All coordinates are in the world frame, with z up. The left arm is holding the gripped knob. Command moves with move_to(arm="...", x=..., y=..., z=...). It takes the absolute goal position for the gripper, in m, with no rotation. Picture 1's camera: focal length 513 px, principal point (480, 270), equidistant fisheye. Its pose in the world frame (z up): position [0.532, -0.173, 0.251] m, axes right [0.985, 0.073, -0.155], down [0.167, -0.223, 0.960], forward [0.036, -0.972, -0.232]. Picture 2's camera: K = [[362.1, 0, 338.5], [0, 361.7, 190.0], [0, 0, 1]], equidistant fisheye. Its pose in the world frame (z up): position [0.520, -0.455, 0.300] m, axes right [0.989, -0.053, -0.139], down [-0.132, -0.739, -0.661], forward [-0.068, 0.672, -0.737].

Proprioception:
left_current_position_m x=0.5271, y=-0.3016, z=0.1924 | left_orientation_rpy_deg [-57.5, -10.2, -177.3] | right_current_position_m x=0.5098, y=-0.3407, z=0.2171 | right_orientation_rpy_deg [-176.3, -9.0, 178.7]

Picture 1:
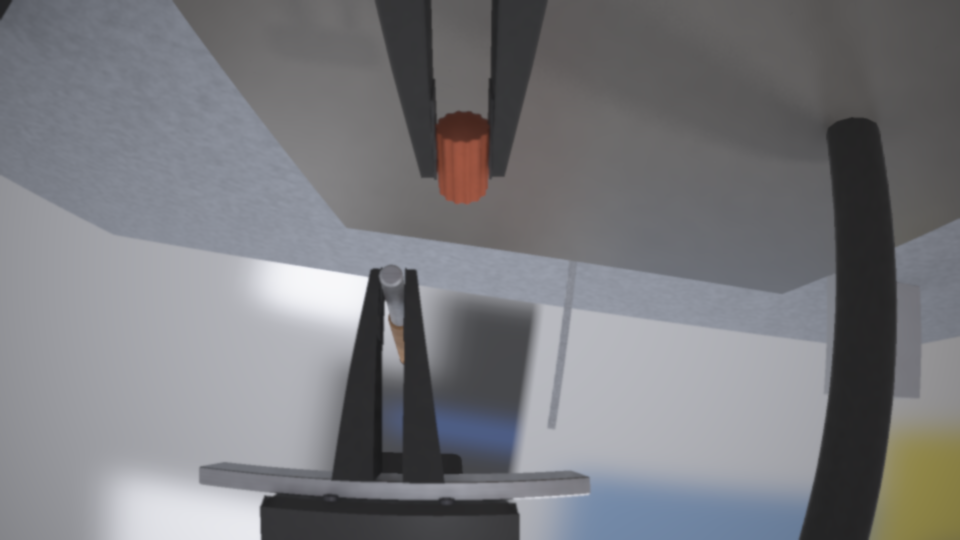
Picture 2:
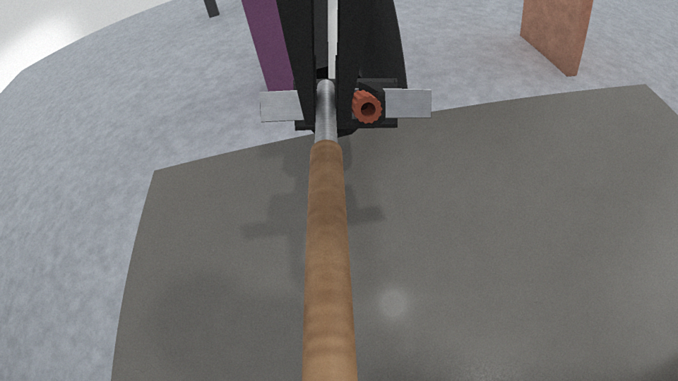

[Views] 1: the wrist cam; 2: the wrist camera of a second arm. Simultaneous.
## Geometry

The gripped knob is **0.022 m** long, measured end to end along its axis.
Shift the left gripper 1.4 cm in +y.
move_to(arm="left", x=0.5271, y=-0.2876, z=0.1924)

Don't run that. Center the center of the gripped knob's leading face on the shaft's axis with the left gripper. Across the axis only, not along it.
move_to(arm="left", x=0.5098, y=-0.2984, z=0.2157)
